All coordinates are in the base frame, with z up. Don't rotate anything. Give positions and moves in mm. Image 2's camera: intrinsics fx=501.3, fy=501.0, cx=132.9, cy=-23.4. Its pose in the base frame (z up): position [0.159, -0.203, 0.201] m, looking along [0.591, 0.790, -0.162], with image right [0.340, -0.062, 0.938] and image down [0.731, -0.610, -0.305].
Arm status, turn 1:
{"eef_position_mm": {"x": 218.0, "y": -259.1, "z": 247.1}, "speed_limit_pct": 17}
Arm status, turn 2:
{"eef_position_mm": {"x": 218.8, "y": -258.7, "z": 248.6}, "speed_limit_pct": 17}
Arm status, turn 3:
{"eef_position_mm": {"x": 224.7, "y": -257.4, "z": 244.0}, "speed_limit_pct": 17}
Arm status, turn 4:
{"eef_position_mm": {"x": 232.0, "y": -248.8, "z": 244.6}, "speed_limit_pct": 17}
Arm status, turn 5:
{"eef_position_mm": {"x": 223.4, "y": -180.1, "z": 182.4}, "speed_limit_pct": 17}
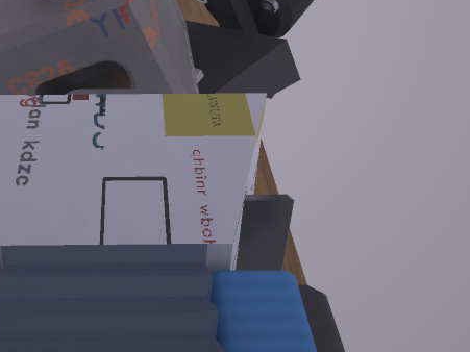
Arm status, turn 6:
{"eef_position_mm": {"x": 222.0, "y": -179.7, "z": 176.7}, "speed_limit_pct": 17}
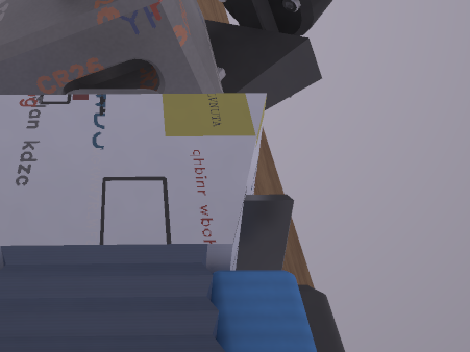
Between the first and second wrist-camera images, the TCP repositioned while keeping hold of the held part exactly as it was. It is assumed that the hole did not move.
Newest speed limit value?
17%
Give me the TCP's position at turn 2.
{"x": 218.8, "y": -258.7, "z": 248.6}
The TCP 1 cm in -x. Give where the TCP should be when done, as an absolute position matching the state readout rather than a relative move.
{"x": 212.0, "y": -179.7, "z": 176.7}
